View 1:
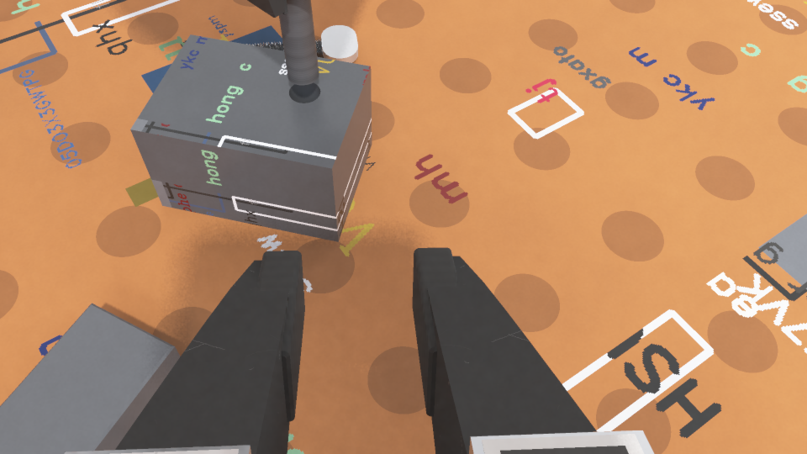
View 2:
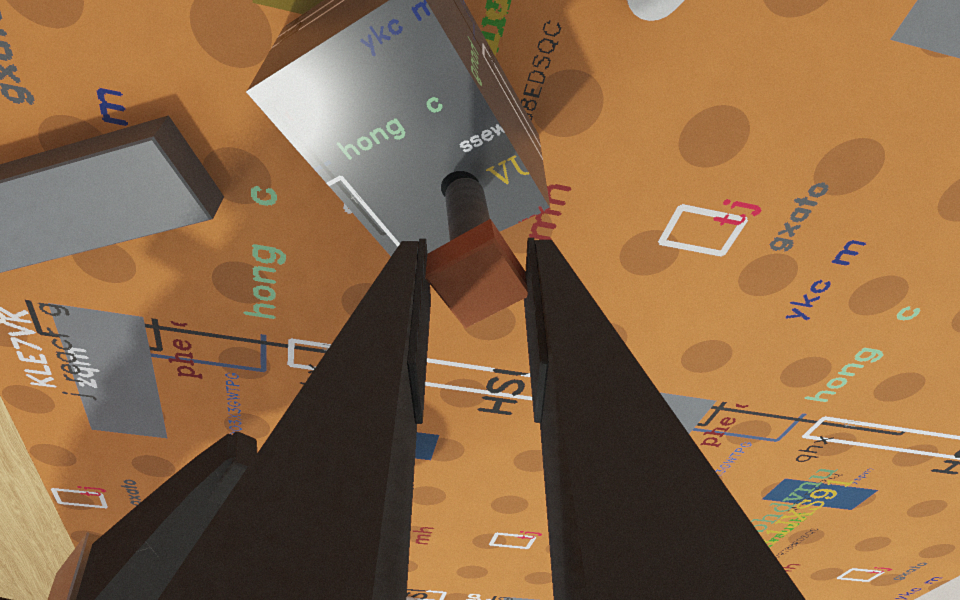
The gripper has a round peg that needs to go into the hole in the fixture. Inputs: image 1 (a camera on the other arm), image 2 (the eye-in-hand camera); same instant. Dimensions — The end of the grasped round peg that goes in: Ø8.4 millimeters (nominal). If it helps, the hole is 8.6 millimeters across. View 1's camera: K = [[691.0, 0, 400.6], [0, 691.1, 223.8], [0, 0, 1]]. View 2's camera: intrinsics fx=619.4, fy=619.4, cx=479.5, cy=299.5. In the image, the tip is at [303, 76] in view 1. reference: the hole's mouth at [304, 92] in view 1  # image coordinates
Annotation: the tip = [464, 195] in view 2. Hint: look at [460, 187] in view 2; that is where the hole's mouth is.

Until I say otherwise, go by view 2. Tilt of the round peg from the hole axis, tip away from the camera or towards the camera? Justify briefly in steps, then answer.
If it were straight, the round peg would be seen about 35° from end-on
It's seen about 28° from end-on
Its back end leans 35 - 28 = 7° towards the camera, so its tip points away from the camera
Answer: away

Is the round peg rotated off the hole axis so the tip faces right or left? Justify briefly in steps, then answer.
Tip at [464, 195]
30 mm back along its center line: [477, 275]
If it were straight, that would be at [463, 292]
The difference has a component of 13.7 px right
At about 5.67 px/mm, that's 13.7 / 5.67 = 2.4 mm
Its back end leans asin(2.4 / 30) = 5° that way, so its tip points left
Answer: left

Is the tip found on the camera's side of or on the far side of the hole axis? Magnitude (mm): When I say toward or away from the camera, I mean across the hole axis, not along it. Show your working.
View 2: tip at [464, 195], hole at [460, 187]
View 1: tip at [303, 76], hole at [304, 92]
Let g be the gap along the axis, d the offset away from view 2's camera, and s the offset to the right in view 2
s ≈ 1.0 mm
In view 2 it looks 1.7 mm out along the axis: 0.56 g + 0.83 d - 0.01 s = 1.7
In view 1 it looks 4.2 mm out along the axis: 0.73 g - 0.55 d + 0.4 s = 4.2
Solving: g = 4.5 mm, d = -1.0 mm
Answer: camera's side, 1.0 mm

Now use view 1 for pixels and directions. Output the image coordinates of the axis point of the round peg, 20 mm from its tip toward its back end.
[294, 8]

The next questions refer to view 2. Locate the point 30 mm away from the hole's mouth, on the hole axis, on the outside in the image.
[458, 280]

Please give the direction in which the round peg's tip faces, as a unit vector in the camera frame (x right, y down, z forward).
[-0.09, -0.60, 0.80]

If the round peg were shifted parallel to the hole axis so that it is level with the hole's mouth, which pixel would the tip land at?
[465, 184]

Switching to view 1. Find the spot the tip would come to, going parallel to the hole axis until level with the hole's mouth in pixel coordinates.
[305, 88]

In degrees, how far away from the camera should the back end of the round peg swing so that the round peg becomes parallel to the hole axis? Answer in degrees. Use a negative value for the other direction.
-9

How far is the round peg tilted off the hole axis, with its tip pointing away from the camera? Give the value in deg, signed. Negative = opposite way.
-9
